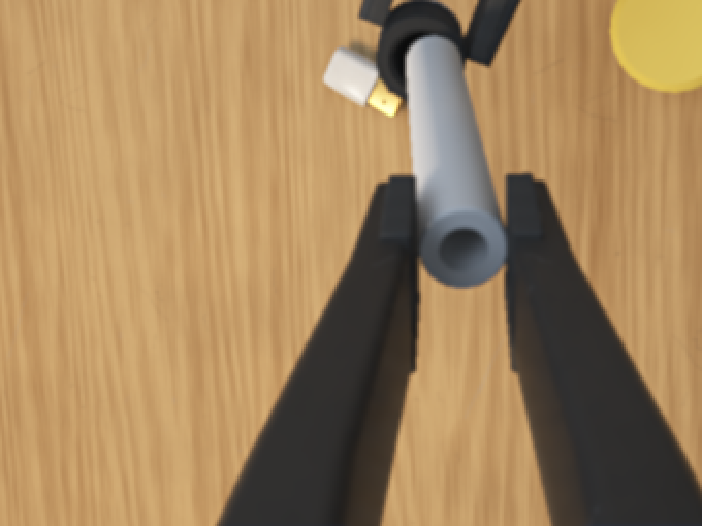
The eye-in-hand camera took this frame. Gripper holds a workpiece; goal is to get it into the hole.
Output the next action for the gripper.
Swing the workpiece's tail end 2.2° to the left, pivoting on its leading end. Move the workpiece 3.6 mm to the left and 0.5 mm toward the viewer. Then push it straight in.
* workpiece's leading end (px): [433, 63]
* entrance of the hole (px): [420, 60]
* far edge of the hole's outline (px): [420, 87]
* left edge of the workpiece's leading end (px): [406, 63]
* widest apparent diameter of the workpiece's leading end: 55 px
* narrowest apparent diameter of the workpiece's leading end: 53 px
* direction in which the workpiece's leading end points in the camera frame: [-0.04, -0.38, 0.92]
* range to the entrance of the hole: 28.3 cm
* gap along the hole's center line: 0.5 mm
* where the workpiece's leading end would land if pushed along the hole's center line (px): [433, 62]
